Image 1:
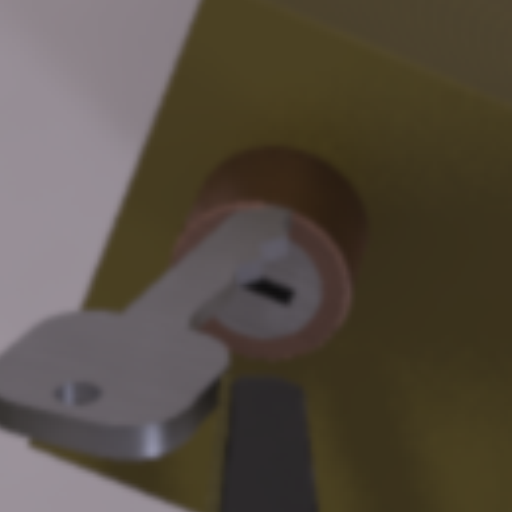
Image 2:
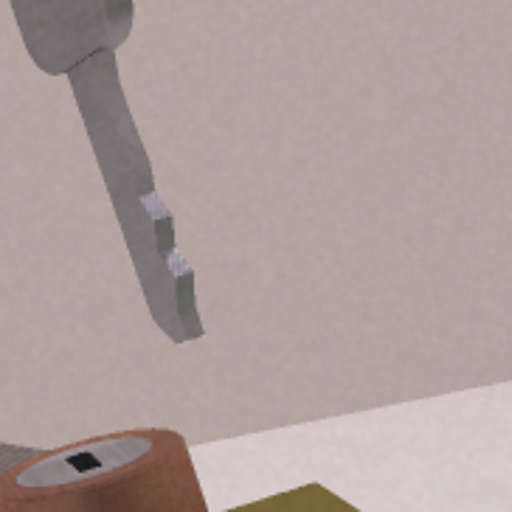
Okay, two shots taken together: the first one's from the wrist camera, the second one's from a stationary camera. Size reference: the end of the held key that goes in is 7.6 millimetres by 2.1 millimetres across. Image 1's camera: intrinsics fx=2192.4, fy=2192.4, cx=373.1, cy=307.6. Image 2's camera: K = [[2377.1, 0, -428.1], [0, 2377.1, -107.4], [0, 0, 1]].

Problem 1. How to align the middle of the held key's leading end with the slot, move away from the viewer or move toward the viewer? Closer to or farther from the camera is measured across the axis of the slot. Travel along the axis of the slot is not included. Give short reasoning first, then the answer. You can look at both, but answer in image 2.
Image 2: leading end at (190, 339), slot at (83, 462)
Image 1: leading end at (281, 217), slot at (258, 284)
Let g be the gap along the axis, d the offset away from image 2's camera, and s the offset to the right in image 2
s ≈ 13.5 mm
In image 2 it looks 8.3 mm out along the axis: 0.98 g + 0.22 d - 0.01 s = 8.3
In image 1 it looks -0.2 mm across the axis (right is positive): -0.98 d + 0.2 s = -0.2
Solving: g = 7.9 mm, d = 3.0 mm
So: Toward

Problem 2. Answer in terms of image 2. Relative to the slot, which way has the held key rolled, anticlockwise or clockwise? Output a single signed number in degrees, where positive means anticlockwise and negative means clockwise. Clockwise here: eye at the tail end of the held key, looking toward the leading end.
20

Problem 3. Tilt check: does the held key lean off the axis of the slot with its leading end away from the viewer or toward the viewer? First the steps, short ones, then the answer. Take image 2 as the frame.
If it were straight, the held key would be seen about 79° from end-on
It's seen about 93° from end-on
Its tail end leans 93 - 79 = 14° away from the viewer, so its leading end points toward the viewer
So: Toward

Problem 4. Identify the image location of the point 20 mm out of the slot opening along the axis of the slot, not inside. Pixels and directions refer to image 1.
(220, 389)

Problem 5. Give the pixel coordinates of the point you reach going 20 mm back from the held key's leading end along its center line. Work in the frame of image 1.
(198, 296)

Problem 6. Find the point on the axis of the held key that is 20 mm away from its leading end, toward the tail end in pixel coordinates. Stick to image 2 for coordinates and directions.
(121, 145)

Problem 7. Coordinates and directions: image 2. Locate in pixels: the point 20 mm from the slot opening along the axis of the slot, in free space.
(18, 264)

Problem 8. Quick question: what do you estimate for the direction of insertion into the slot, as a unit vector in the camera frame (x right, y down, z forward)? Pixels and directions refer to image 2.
[0.31, 0.95, -0.06]

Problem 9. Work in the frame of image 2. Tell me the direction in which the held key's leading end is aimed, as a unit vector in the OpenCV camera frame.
[0.27, 0.92, -0.30]

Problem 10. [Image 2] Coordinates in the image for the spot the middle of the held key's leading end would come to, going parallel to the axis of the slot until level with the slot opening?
(216, 417)

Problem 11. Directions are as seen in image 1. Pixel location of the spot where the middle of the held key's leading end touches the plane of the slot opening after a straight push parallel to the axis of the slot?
(295, 180)
